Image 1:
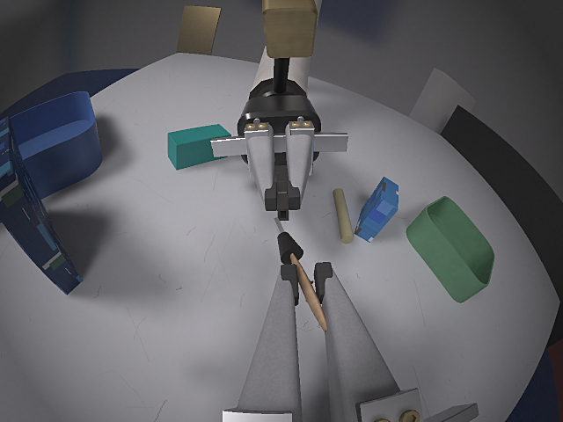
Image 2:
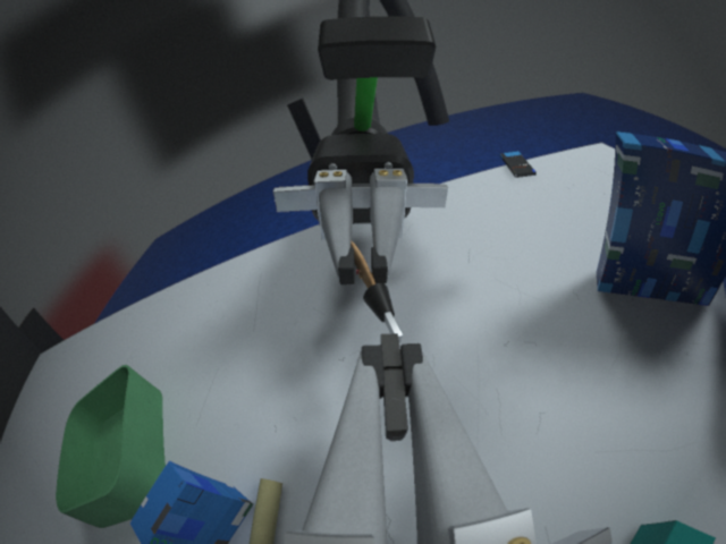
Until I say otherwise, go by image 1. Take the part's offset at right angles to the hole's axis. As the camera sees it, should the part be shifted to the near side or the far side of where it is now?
the near side

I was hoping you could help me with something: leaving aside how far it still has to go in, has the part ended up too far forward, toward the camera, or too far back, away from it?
back

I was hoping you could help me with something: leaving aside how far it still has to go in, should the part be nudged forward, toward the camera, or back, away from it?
forward

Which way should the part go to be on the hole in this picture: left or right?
right

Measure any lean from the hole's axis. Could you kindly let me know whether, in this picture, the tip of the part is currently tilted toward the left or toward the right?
The tip is tilted toward the left.

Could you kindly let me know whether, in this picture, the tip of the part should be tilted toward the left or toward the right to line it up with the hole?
The tip should be tilted toward the right.

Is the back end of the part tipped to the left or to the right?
right
